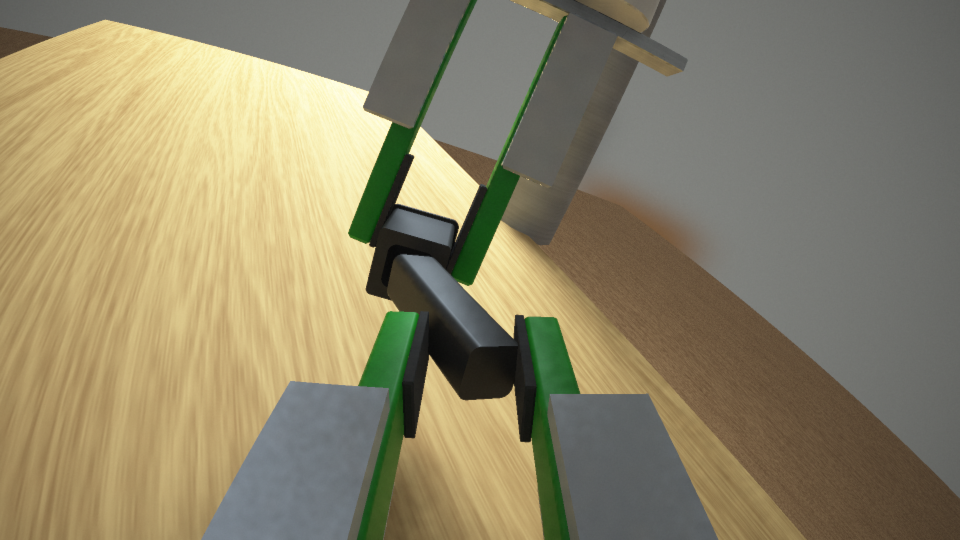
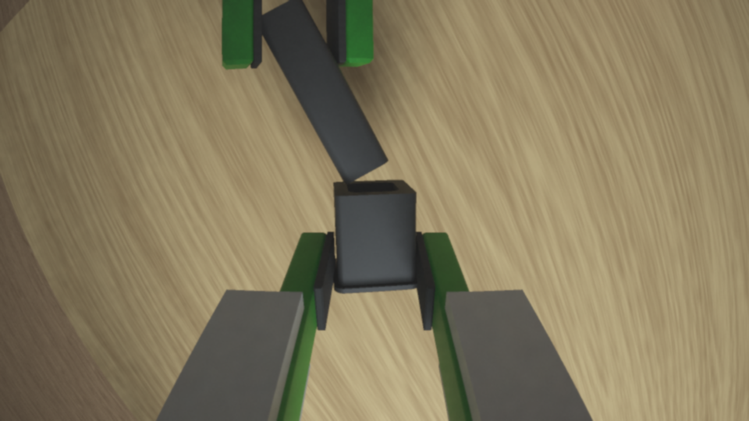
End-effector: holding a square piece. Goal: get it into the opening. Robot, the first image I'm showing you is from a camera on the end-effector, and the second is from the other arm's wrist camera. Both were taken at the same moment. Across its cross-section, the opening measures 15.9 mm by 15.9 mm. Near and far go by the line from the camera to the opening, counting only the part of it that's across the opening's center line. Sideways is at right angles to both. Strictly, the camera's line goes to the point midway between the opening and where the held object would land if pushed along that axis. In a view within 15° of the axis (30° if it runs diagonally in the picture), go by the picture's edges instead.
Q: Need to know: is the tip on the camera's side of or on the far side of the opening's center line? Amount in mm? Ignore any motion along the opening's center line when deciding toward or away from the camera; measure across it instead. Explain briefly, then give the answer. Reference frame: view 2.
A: View 2: tip at [364, 169], opening at [372, 187]
View 1: tip at [411, 277], opening at [407, 270]
Let g be the gap along the axis, d the offset away from view 2's camera, and s the offset to the right in view 2
s ≈ -2.3 mm
In view 2 it looks 5.6 mm out along the axis: 0.98 g + 0.19 d = 5.6
In view 1 it looks 1.5 mm out along the axis: 0.36 g + 0.93 d = 1.5
Solving: g = 5.8 mm, d = -0.6 mm
Answer: 0.6 mm to the camera's side

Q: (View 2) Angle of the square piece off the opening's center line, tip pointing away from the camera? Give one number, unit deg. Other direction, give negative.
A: 5

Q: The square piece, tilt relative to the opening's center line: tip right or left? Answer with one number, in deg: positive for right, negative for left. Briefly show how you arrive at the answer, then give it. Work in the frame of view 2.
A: Tip at [364, 169]
50 mm back along its center line: [288, 30]
If it were straight, that would be at [362, 13]
The difference has a component of 72.5 px left
At about 3.23 px/mm, that's 72.5 / 3.23 = 22.4 mm
Its back end leans asin(22.4 / 50) = 27° that way, so its tip points right
Answer: 27

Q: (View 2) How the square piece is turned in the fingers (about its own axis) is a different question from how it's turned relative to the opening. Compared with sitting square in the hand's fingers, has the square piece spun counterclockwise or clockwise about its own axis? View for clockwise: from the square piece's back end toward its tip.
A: Clockwise

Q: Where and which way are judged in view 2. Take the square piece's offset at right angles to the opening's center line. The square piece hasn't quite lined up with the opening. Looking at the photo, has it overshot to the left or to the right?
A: It has overshot to the left.

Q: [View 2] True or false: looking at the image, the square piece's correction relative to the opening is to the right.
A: True
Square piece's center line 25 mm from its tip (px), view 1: [441, 312]
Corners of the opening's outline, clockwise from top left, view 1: [390, 242], [435, 255], [423, 297], [379, 285]
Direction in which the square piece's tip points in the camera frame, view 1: [-0.44, -0.40, 0.80]
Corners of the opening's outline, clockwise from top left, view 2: [346, 183], [392, 181], [400, 190], [348, 192]
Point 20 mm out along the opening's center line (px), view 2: [371, 124]
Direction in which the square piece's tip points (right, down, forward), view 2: [0.46, 0.84, 0.29]
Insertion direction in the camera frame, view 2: [0.01, 0.97, 0.24]
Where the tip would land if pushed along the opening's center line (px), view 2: [364, 187]
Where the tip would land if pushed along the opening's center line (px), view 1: [414, 271]
